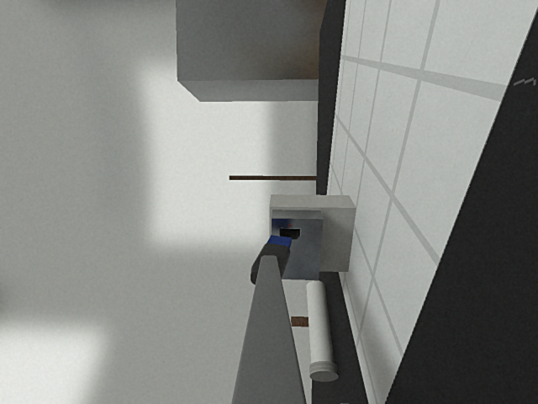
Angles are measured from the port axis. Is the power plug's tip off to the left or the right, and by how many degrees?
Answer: The right, 12.5°

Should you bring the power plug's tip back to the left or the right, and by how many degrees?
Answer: The left, 12.5°

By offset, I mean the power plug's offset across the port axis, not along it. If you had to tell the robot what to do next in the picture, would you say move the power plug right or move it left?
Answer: I'd say move it right.
